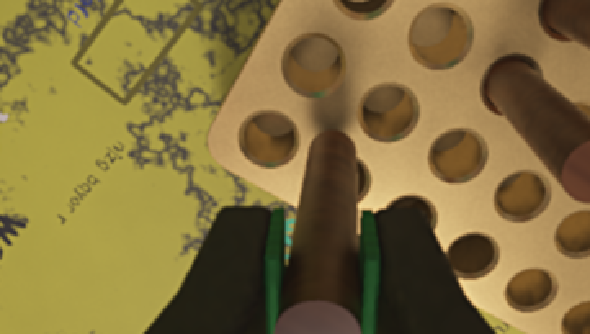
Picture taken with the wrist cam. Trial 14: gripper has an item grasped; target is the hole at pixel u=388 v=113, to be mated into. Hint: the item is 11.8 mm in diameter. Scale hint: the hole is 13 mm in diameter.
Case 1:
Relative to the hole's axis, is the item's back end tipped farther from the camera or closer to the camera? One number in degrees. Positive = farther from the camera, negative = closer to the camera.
-2.1
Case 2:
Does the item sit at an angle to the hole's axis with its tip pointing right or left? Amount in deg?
2.0° right
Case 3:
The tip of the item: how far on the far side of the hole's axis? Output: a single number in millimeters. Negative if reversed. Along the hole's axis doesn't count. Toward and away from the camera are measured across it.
+5.4
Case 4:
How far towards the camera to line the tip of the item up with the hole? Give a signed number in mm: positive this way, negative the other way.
+5.4
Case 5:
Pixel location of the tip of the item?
(332, 153)
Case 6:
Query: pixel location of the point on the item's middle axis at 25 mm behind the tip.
(329, 194)
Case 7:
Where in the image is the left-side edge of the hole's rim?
(362, 117)
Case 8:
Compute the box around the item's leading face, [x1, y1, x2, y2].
[308, 129, 356, 176]
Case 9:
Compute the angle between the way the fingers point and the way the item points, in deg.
2.9
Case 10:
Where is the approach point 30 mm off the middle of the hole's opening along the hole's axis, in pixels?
(402, 158)
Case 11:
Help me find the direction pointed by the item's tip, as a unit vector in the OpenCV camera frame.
[0.01, -0.44, 0.90]
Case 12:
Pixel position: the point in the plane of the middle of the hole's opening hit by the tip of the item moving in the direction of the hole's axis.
(332, 143)
